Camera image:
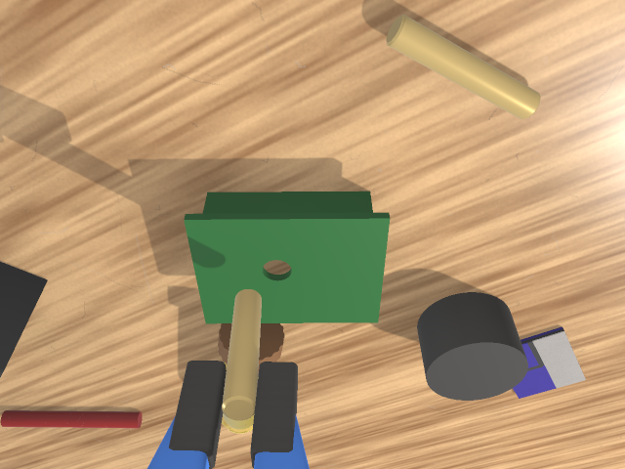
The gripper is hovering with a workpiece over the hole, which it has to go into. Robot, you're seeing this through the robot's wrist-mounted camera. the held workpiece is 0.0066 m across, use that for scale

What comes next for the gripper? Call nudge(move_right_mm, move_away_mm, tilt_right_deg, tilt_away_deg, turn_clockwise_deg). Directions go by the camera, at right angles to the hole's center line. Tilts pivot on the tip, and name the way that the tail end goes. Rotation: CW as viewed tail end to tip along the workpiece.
nudge(6.5, -2.2, -1, 13, 0)

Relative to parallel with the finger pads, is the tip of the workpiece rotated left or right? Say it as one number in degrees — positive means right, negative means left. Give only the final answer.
-4
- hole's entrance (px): (277, 270)
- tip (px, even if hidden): (248, 298)
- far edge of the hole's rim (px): (275, 280)
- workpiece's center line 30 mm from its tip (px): (241, 386)
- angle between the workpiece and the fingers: 12°
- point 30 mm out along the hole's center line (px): (270, 368)
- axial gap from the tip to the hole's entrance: 8.4 mm
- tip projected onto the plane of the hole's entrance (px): (251, 274)
